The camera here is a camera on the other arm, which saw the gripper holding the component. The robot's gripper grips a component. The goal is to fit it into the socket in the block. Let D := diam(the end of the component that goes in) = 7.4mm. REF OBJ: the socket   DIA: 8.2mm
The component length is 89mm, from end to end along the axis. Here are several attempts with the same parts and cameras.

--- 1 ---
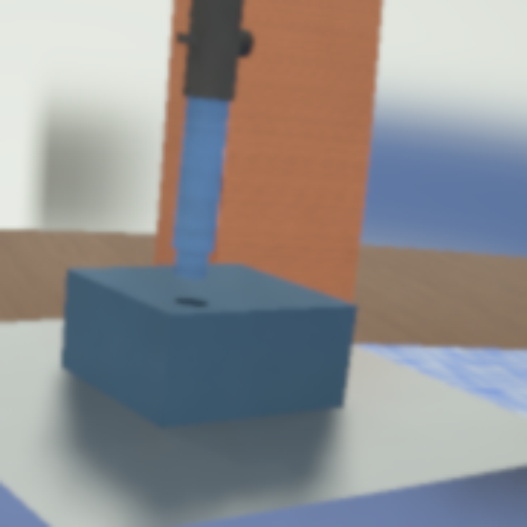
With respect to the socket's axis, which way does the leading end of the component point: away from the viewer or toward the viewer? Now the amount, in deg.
0°

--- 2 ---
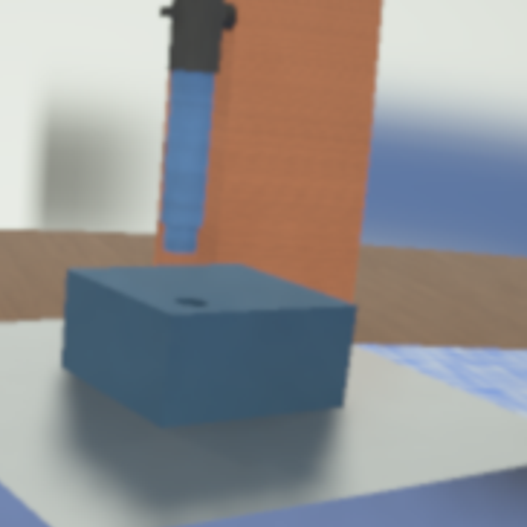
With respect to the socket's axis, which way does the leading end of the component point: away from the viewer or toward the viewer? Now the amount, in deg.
0°

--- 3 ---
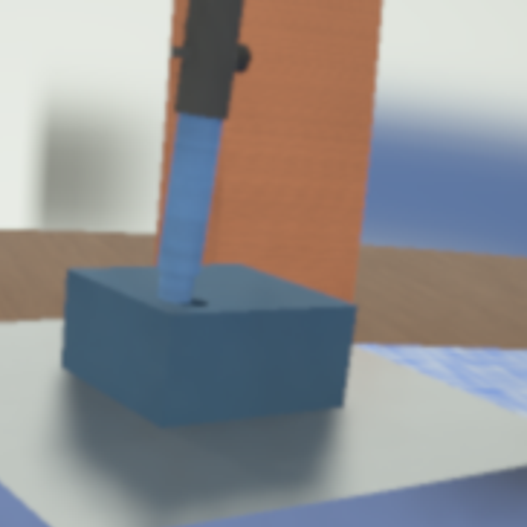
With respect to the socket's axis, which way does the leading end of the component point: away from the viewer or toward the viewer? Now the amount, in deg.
Away, 1°

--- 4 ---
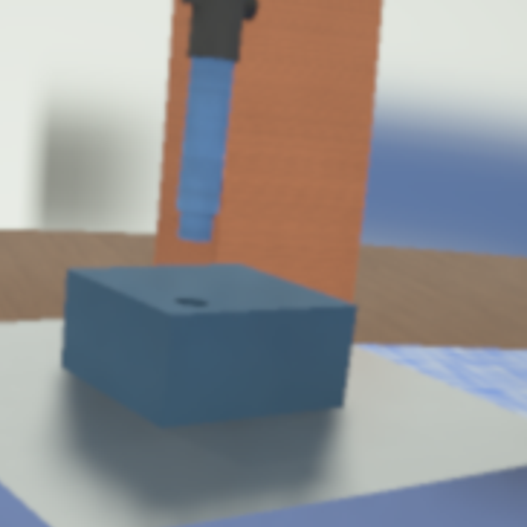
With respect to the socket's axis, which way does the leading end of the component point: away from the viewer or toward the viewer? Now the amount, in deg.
Toward, 3°

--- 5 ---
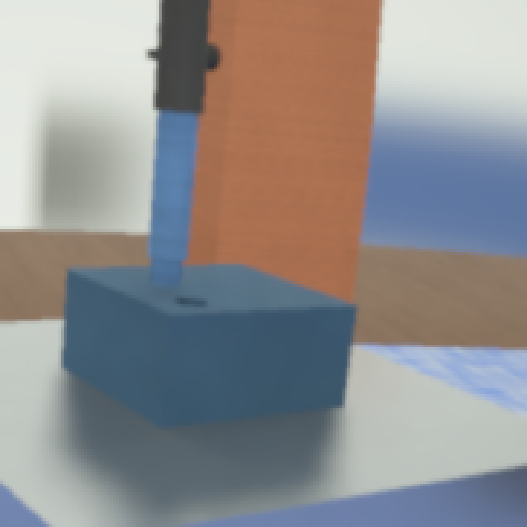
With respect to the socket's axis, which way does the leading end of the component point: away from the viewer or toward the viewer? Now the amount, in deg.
Toward, 1°

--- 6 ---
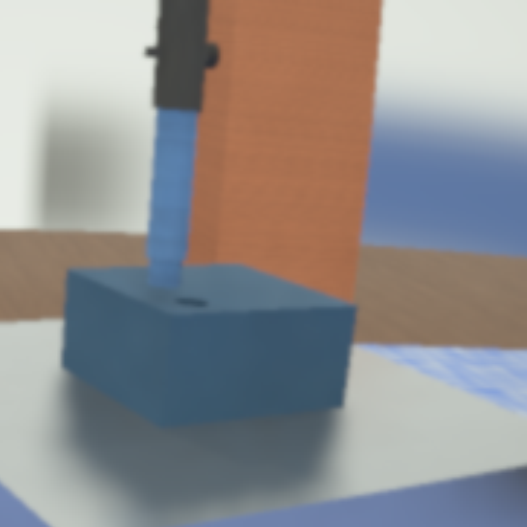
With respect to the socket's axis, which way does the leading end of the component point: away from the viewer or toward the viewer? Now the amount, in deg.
Toward, 2°

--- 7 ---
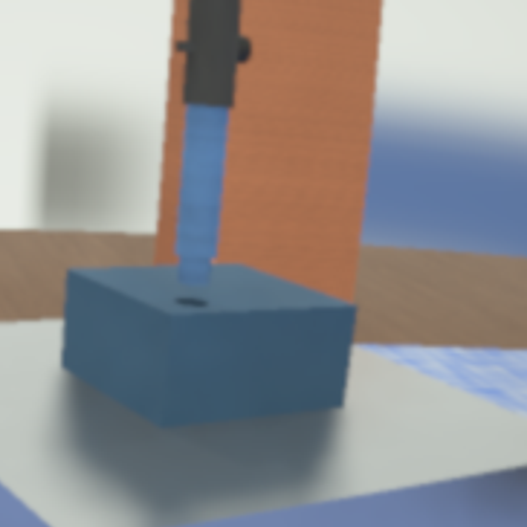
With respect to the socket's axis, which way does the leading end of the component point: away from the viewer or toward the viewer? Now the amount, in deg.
0°
